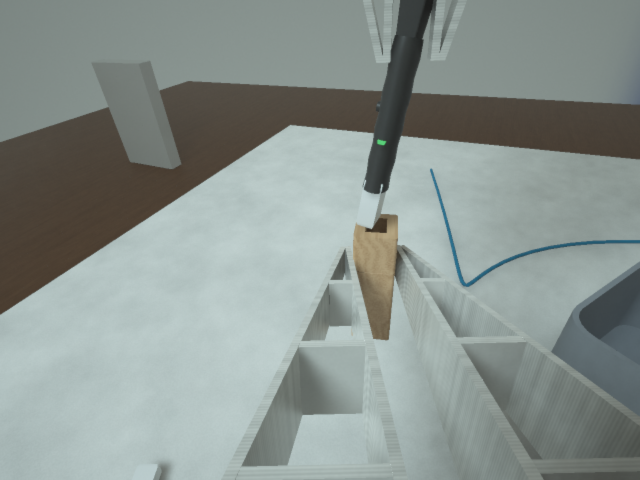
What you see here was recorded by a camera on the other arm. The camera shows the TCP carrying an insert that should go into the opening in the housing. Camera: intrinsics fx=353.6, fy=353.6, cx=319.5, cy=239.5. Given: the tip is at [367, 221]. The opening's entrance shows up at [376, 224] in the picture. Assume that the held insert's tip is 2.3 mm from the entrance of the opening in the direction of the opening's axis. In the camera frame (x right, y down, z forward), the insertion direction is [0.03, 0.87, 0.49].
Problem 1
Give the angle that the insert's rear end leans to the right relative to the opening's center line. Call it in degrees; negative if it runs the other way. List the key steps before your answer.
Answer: Tip at [367, 221]
50 mm back along its center line: [402, 67]
If it were straight, that would be at [374, 65]
The difference has a component of 28.5 px to the right
At about 3.55 px/mm, that's 28.5 / 3.55 = 8.0 mm
Its rear end leans asin(8.0 / 50) = 9° that way, so its tip points to the left
So: 9
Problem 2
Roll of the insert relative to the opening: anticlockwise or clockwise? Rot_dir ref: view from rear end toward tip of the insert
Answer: Clockwise
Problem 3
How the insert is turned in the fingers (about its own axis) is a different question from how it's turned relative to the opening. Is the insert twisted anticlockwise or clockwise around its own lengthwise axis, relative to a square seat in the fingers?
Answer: Clockwise
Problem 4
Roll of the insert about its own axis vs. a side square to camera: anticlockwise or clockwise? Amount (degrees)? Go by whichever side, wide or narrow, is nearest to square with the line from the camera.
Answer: 10 degrees clockwise
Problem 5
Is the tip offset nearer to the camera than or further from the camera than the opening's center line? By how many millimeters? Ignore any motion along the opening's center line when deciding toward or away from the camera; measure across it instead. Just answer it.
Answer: 2.4 mm nearer
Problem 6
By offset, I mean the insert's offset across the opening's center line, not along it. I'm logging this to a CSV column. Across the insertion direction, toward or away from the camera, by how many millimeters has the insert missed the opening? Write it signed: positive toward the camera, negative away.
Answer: 2.4
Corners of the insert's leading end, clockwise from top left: [364, 214], [378, 219], [371, 228], [357, 224]
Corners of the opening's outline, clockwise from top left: [367, 217], [387, 218], [386, 233], [365, 231]
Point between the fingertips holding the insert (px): [409, 60]
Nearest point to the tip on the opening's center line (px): [376, 219]
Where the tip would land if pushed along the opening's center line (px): [367, 227]
